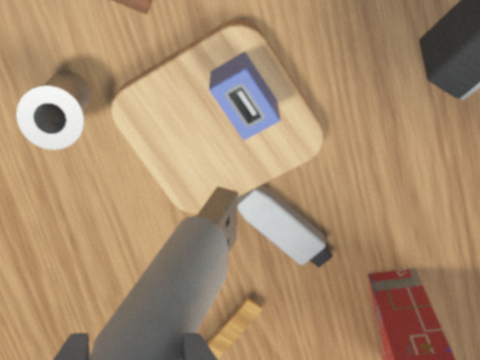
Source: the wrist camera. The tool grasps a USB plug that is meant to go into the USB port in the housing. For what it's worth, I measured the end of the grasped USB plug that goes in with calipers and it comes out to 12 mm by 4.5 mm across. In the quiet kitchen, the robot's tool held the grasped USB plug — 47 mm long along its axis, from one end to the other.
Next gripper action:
Swing the USB plug's tail end 21° right and 5° to the near side, pivoting on its tip. Roll it 35° counterclockwise, as seen from its tail end. Move the USB plug 5 mm right and 11 mm to the far side. Then push it straight in.

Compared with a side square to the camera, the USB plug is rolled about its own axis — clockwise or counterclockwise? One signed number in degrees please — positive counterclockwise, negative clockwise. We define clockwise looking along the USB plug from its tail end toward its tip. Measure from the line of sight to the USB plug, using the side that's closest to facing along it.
24

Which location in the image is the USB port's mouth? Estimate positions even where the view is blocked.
x=244, y=105

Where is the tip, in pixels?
x=227, y=212

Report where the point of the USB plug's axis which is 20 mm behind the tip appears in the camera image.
x=185, y=278

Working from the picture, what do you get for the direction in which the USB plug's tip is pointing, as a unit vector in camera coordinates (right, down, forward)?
[0.48, -0.39, 0.79]

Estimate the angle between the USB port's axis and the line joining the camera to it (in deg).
23

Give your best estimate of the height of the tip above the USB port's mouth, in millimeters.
83

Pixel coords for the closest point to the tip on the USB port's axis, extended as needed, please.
x=252, y=262

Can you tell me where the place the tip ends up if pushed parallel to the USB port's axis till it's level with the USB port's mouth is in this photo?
x=229, y=73
